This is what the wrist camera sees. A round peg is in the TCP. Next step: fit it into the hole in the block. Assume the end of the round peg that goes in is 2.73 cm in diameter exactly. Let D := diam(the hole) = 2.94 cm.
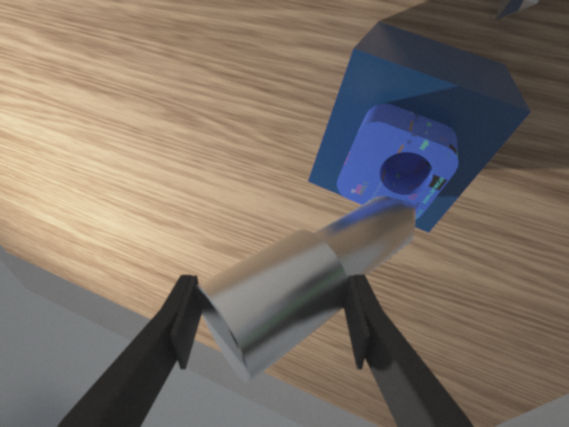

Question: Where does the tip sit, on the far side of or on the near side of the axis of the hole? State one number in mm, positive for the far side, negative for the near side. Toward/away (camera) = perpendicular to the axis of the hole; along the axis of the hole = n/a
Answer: 0.9

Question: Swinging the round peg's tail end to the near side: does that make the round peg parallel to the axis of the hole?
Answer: no

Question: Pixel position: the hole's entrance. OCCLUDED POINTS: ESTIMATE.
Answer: [405, 174]

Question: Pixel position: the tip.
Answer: [408, 209]

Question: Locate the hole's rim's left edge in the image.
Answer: [379, 172]

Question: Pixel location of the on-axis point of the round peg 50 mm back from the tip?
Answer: [340, 253]

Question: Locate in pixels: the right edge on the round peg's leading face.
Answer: [415, 212]

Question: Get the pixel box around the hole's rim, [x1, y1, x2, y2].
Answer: [379, 152, 432, 194]

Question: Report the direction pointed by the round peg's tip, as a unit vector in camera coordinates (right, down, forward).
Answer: [0.78, -0.39, 0.48]

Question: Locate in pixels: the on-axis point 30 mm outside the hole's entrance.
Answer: [400, 204]

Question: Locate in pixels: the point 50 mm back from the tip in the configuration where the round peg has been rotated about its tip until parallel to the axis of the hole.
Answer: [398, 284]

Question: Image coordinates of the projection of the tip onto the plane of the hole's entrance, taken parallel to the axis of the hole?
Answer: [412, 176]
